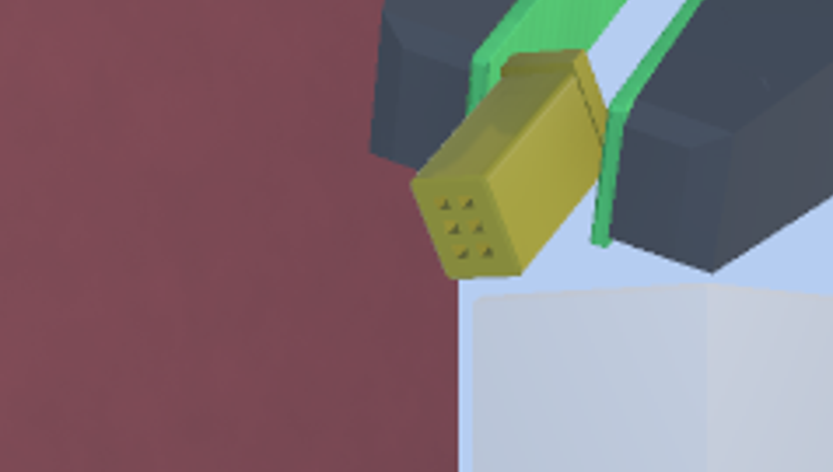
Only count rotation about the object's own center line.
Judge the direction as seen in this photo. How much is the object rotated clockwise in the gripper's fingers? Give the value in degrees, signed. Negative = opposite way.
-27
